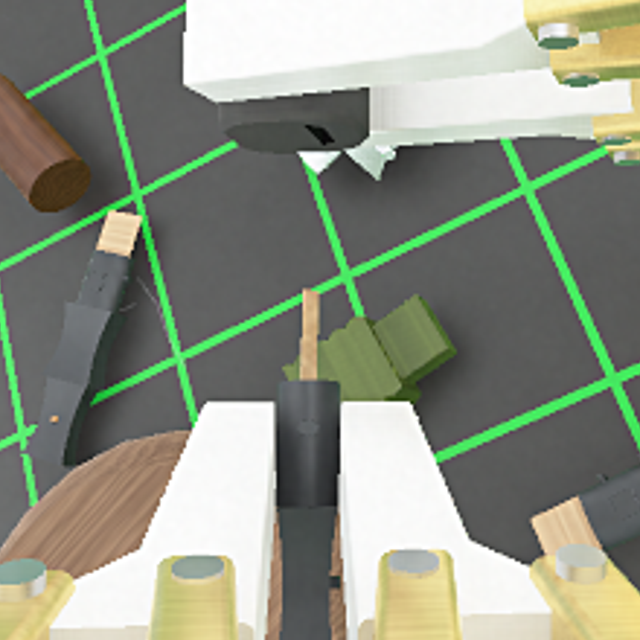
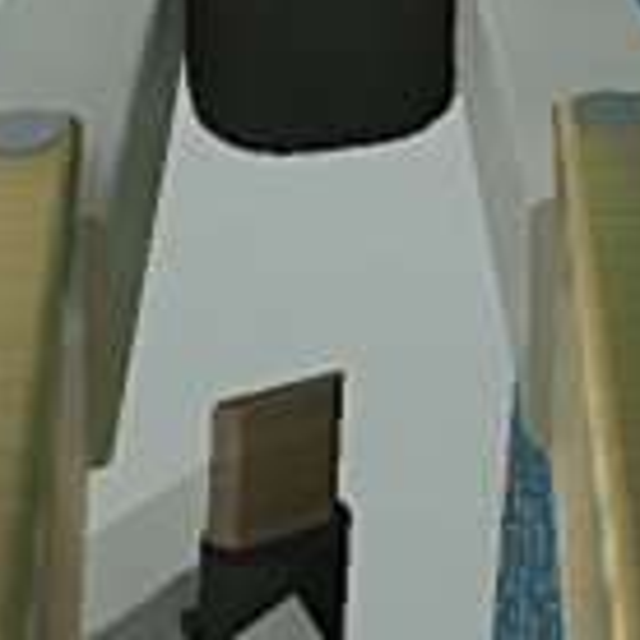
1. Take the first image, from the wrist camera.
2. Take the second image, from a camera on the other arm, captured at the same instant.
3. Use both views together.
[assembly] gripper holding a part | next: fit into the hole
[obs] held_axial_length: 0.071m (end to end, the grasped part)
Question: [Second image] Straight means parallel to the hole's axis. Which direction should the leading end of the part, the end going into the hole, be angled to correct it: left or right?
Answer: left

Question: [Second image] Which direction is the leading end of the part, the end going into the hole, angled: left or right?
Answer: right

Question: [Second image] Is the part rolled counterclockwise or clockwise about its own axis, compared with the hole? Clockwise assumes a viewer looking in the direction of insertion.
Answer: Clockwise

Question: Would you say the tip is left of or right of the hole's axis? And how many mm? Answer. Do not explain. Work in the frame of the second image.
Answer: Left, 2.9 mm
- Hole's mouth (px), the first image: (321, 135)
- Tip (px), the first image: (310, 295)
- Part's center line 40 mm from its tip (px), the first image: (306, 597)
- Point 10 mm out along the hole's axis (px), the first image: (321, 200)
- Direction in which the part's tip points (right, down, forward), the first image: [-0.01, -0.96, 0.27]
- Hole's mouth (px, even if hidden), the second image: (316, 120)
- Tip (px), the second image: (284, 392)
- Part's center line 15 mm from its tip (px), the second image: (275, 558)
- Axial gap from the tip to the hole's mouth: 24.2 mm
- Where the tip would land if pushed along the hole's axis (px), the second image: (281, 119)
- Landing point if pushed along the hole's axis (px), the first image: (311, 130)

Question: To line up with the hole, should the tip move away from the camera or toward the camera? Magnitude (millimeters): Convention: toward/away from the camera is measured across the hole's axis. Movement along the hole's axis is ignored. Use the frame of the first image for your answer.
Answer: Away, 2.5 mm

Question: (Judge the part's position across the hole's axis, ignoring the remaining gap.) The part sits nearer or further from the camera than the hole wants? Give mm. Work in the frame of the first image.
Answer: Nearer, 2.5 mm.
